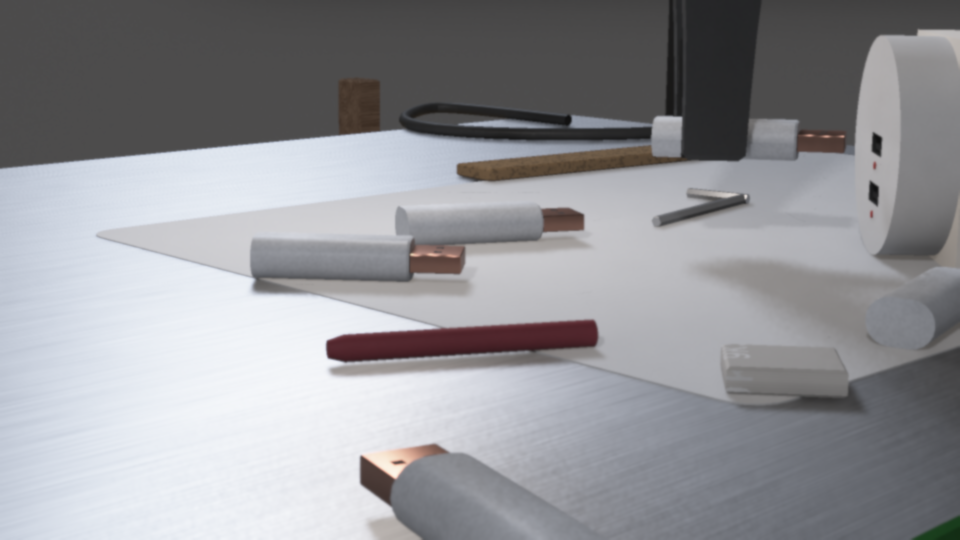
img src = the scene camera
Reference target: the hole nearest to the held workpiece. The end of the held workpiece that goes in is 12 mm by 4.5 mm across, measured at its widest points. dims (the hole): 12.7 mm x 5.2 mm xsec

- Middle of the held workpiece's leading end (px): (845, 142)
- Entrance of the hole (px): (876, 144)
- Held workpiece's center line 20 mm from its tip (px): (766, 139)
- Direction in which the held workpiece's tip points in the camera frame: [0.96, 0.05, -0.26]
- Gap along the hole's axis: 7.7 mm
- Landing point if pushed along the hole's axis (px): (876, 142)
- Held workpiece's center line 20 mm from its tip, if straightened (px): (767, 140)
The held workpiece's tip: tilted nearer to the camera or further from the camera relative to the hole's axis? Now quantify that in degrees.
12° nearer
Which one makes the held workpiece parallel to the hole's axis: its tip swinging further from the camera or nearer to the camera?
Further
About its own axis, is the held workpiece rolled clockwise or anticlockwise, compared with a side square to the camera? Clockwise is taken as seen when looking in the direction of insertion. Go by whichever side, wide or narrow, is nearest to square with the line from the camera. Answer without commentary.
Clockwise
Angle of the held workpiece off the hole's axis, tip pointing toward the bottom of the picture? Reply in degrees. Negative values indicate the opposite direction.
1
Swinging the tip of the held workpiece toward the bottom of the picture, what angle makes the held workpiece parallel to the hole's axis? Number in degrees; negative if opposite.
-1
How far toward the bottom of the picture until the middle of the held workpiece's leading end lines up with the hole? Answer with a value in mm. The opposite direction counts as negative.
0.5
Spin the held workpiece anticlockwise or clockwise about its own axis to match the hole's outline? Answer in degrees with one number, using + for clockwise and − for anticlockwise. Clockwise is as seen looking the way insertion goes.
0
